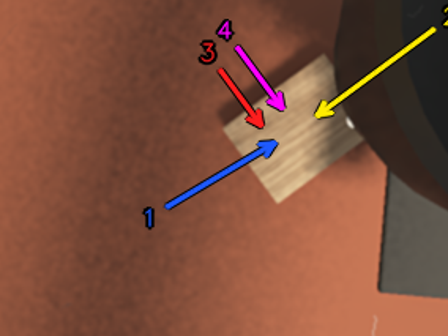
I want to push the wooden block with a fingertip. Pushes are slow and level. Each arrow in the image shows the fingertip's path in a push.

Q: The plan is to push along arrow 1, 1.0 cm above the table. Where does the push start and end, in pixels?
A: From (167, 206) to (274, 143)

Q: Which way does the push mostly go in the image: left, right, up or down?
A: right

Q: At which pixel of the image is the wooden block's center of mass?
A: (299, 127)

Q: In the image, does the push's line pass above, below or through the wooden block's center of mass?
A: Through it

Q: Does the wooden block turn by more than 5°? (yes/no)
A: no
